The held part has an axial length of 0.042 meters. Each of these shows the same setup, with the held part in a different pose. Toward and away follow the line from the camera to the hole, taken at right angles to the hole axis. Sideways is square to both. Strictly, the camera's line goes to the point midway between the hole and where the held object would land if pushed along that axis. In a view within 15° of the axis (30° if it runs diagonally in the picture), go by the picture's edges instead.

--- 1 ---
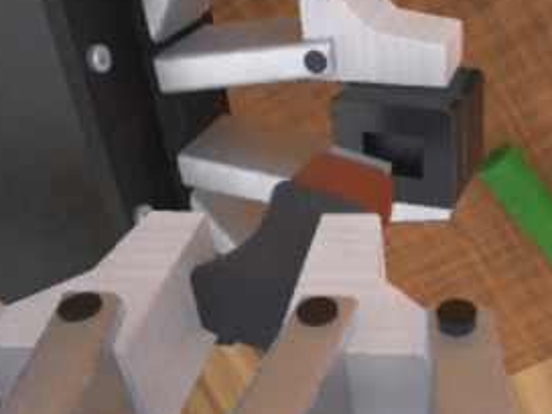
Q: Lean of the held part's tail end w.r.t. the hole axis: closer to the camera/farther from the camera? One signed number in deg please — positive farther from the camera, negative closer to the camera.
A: -1
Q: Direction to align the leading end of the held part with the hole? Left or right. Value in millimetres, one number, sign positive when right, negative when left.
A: 2.6
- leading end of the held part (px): [360, 171]
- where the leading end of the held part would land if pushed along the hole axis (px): [382, 146]

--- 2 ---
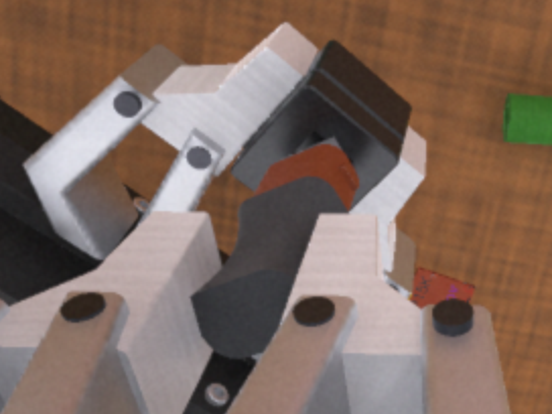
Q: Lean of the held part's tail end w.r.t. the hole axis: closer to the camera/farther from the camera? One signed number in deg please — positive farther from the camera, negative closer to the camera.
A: 0
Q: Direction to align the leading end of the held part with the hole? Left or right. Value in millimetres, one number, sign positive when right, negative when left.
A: -0.7
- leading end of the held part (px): [319, 163]
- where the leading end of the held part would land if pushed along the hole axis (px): [319, 163]

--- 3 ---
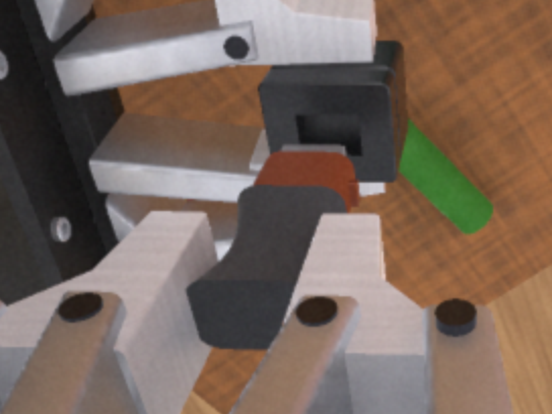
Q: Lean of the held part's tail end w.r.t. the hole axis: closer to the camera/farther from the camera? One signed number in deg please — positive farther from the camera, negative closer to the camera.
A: 0
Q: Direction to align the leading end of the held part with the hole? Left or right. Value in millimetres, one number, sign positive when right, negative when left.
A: 0.0
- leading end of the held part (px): [317, 163]
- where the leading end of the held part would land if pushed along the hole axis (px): [329, 135]

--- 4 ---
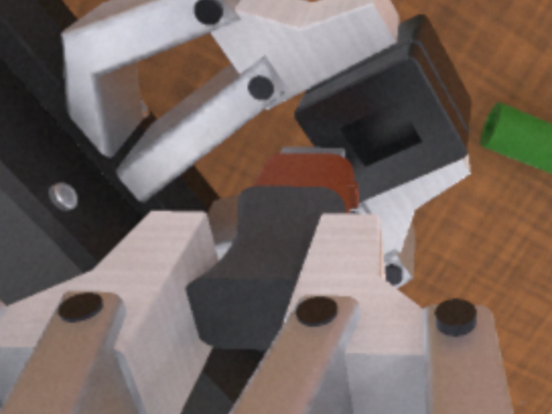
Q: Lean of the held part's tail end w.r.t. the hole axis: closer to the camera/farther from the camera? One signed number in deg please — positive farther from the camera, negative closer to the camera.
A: -1
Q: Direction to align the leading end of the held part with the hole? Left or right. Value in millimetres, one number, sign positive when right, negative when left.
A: 8.8
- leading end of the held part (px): [316, 165]
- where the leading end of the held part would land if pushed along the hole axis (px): [318, 160]

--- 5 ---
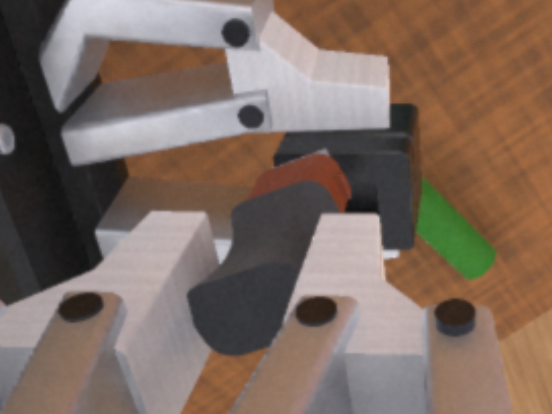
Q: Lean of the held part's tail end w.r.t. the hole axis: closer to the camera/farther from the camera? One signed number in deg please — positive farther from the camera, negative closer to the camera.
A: -3
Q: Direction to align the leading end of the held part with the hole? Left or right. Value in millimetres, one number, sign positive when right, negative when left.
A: 8.1
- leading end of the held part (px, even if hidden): [308, 175]
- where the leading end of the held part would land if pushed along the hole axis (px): [308, 173]

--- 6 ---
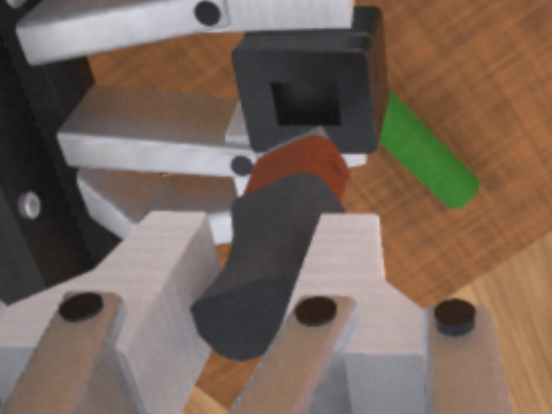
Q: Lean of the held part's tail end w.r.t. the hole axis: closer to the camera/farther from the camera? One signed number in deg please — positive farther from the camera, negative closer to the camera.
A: 1
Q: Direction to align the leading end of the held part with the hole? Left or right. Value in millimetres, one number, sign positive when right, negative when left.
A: -3.2
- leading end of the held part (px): [306, 152]
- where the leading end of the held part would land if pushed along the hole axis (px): [317, 126]

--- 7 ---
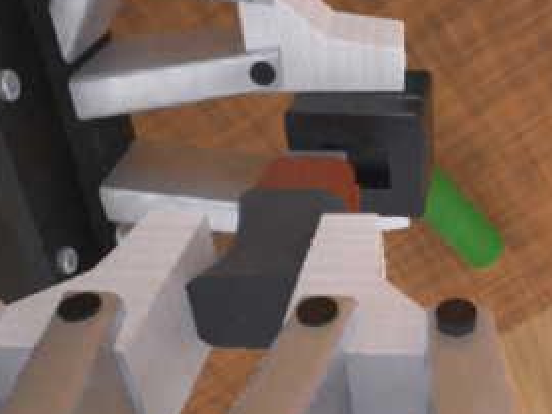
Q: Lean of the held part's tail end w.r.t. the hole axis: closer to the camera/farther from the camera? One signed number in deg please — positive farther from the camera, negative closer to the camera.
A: 0
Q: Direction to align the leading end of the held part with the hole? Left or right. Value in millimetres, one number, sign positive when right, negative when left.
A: 6.1
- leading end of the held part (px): [318, 169]
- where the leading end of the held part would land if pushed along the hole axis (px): [319, 165]

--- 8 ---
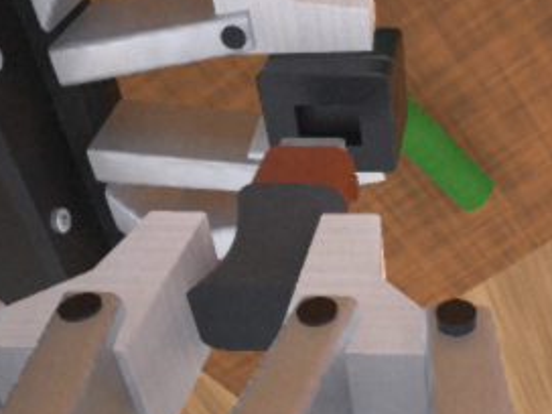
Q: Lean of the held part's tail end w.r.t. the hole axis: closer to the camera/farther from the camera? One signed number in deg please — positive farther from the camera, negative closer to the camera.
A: 0
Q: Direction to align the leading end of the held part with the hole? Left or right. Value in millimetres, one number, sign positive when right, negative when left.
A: 0.0
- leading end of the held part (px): [316, 155]
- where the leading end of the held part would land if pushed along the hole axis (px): [328, 125]
